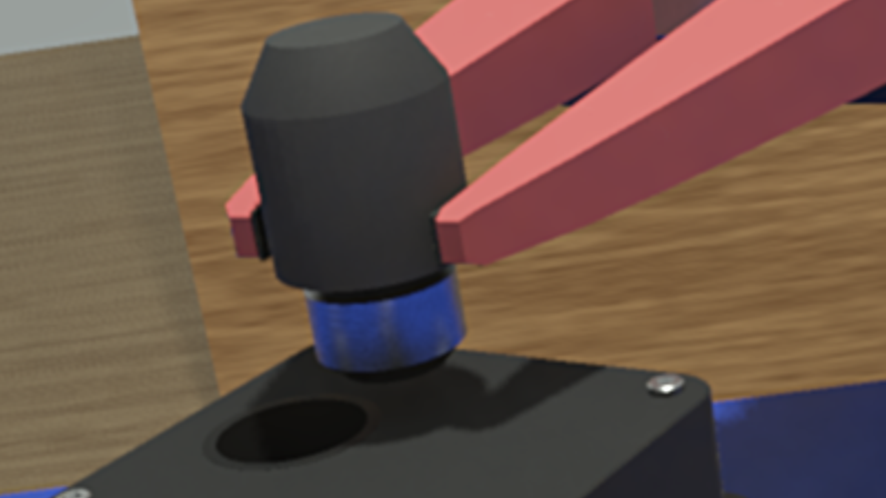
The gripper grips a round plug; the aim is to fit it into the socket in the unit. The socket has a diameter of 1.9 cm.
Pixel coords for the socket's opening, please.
(292, 430)
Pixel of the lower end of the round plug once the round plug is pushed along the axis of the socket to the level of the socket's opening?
(404, 406)
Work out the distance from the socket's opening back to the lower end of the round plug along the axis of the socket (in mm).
6.0 mm
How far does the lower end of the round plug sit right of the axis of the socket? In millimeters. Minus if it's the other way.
14.1
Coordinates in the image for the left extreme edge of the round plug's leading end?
(343, 372)
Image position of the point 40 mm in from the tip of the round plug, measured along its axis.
(336, 42)
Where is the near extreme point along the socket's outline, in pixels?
(295, 460)
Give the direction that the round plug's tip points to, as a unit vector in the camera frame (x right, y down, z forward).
[0.15, 0.91, 0.38]
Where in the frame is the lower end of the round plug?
(395, 362)
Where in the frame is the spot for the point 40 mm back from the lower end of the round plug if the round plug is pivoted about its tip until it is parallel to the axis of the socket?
(336, 42)
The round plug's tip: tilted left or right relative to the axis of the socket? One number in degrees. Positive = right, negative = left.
0
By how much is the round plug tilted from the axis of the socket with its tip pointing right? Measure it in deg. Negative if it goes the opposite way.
0
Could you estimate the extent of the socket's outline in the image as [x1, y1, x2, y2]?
[215, 399, 368, 464]
